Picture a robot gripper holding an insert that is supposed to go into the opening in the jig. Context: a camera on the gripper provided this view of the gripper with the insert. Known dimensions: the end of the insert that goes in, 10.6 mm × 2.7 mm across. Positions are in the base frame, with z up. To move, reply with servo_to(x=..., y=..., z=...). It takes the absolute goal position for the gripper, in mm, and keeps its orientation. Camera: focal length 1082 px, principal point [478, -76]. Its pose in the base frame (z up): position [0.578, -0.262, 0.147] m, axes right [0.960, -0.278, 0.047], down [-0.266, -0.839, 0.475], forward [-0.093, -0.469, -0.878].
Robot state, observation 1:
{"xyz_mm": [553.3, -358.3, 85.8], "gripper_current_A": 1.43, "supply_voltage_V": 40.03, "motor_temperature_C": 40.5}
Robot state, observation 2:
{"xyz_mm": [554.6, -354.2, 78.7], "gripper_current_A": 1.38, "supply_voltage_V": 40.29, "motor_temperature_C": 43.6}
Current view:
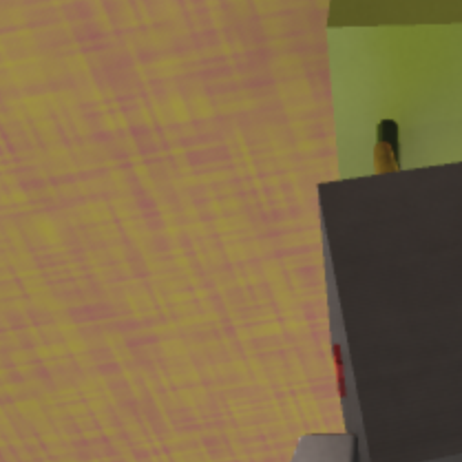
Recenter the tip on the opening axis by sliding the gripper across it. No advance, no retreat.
servo_to(x=555.9, y=-352.7, z=78.7)
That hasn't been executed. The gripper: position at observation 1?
[553.3, -358.3, 85.8]
